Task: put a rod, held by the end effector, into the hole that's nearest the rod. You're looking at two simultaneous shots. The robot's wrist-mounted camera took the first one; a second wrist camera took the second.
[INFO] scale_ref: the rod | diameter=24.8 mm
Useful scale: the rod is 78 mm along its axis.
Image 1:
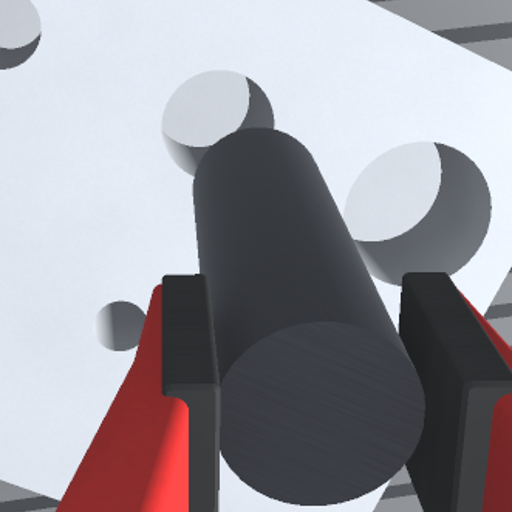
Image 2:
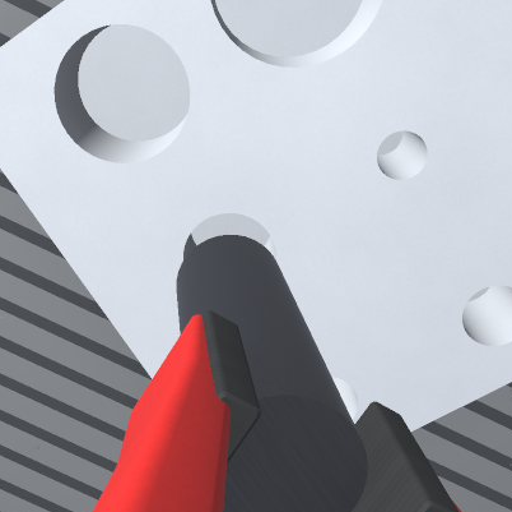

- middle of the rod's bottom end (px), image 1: (256, 188)
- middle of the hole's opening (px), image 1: (218, 126)
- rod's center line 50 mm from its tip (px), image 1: (289, 308)
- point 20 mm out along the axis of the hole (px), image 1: (231, 147)
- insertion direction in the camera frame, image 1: [-0.10, -0.25, 0.96]
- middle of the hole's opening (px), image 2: (229, 257)
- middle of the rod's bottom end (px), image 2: (229, 285)
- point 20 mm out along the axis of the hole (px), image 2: (228, 283)
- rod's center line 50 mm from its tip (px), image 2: (255, 383)
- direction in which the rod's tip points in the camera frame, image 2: [-0.01, -0.31, 0.95]
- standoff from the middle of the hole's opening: 35.4 mm
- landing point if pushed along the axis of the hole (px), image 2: (230, 240)
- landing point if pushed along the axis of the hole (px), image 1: (229, 145)

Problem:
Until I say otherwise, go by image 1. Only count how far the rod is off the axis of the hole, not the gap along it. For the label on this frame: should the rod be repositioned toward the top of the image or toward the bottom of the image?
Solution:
Top

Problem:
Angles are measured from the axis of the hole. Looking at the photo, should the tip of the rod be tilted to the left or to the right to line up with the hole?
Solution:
To the left.

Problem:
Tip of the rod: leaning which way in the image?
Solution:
Right

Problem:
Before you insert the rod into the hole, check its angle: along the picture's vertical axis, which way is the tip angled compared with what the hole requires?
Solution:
Up

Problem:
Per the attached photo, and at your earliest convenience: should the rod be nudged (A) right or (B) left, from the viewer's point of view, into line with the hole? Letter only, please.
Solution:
B

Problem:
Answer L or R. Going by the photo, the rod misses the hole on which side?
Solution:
R
